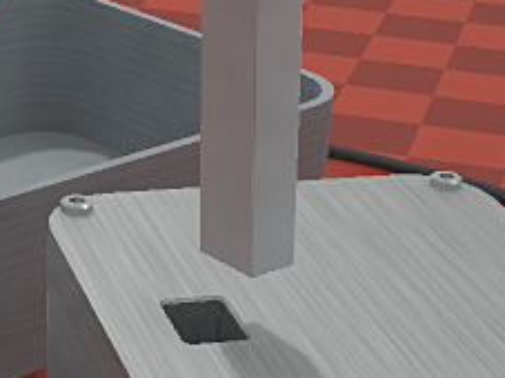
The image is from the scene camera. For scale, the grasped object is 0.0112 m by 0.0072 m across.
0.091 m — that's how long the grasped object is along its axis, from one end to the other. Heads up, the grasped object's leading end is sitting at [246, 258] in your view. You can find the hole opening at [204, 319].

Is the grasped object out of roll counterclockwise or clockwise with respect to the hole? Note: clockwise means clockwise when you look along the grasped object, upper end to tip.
Counterclockwise

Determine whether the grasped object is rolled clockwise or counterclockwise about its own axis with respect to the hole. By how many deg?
19° counterclockwise

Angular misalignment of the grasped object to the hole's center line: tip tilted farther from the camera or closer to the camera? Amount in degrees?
1° closer

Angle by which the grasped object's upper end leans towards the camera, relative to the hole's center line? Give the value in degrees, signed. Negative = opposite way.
-1

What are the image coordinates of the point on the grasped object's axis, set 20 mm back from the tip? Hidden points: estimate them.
[249, 109]

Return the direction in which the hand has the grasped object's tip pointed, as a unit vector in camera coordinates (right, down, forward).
[0.03, 0.86, 0.52]

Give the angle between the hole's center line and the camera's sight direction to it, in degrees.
64

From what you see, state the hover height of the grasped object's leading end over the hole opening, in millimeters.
9.1

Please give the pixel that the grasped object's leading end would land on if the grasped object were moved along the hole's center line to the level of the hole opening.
[240, 320]
